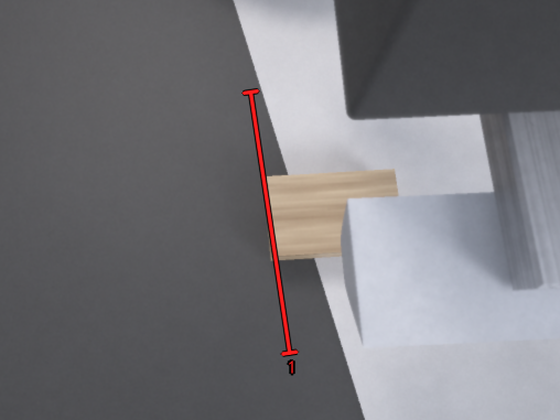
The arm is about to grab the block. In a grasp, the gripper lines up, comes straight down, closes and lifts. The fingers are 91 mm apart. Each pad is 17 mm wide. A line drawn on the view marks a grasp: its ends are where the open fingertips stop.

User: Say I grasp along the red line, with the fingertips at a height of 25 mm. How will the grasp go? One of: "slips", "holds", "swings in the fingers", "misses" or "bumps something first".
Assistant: misses
